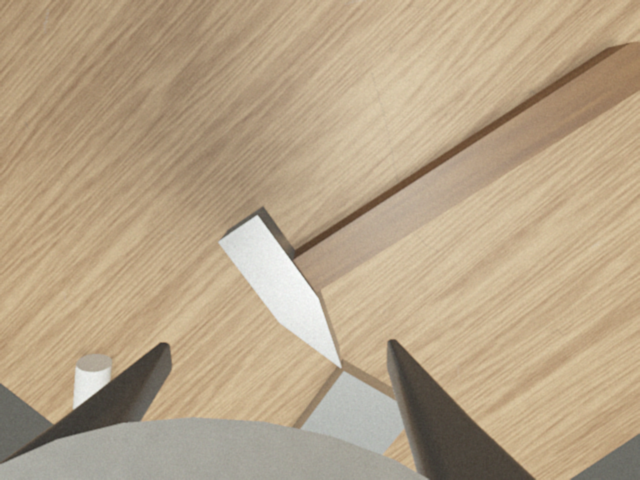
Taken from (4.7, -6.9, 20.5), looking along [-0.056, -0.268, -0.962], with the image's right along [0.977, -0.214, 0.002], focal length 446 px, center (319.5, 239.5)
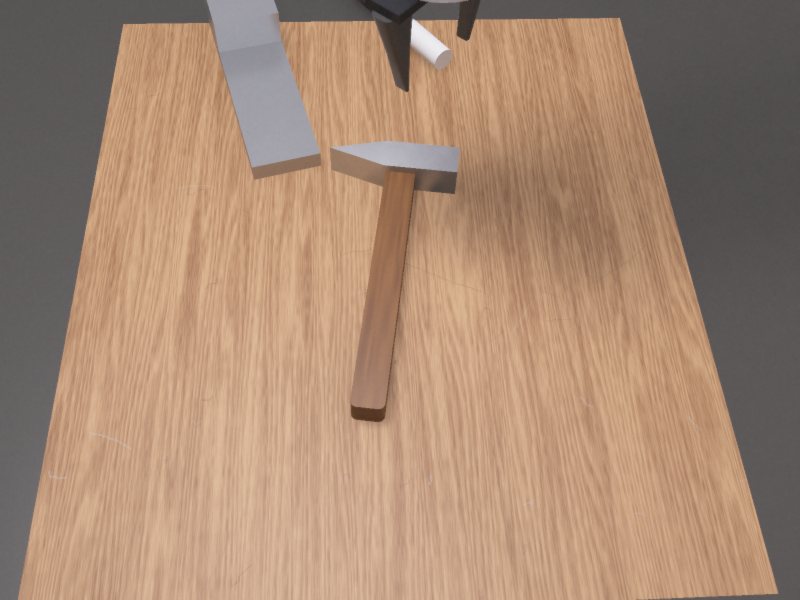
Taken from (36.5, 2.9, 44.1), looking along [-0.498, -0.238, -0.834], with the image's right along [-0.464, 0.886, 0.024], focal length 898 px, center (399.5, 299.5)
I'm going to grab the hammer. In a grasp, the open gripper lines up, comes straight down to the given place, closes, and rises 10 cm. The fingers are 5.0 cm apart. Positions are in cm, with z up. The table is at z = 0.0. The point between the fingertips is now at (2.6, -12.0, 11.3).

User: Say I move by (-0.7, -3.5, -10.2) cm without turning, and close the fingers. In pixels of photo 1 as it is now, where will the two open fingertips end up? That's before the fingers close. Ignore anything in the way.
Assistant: (248, 309) and (353, 308)

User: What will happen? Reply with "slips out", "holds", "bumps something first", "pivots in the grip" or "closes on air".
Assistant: holds

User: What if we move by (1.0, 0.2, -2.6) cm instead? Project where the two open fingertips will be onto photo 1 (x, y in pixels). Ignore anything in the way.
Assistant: (232, 295) and (407, 293)

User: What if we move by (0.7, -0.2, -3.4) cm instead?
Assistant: (230, 300) and (393, 298)
